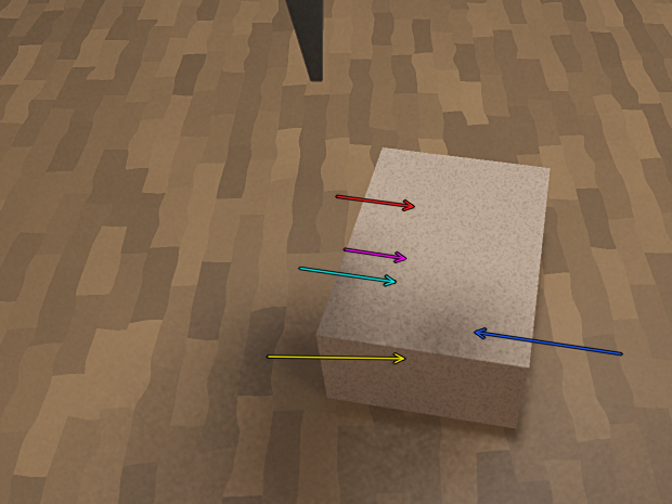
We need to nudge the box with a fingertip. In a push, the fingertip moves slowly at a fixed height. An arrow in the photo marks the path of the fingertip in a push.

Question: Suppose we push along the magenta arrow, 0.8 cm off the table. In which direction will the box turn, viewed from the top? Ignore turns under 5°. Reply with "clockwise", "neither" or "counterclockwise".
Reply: clockwise
